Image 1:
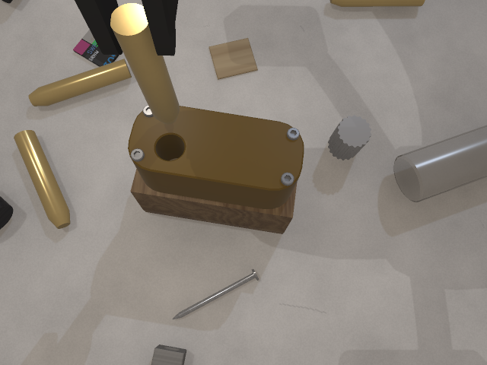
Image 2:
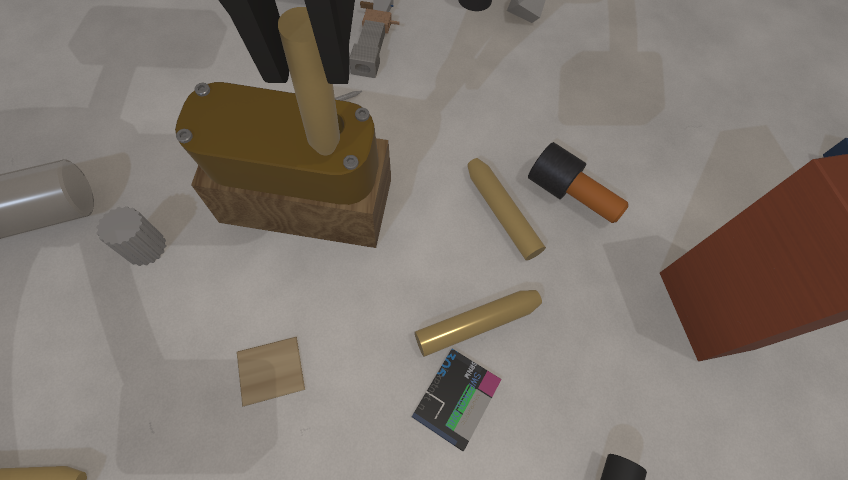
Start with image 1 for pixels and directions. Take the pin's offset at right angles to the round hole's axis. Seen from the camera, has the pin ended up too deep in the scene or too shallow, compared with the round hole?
Too deep
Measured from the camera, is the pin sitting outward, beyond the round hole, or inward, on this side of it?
Outward
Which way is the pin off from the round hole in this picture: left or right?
right
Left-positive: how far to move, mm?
3 mm
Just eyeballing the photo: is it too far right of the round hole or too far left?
It's too far right.
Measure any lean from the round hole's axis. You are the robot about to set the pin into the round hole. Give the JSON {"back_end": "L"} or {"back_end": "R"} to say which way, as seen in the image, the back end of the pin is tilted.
{"back_end": "L"}
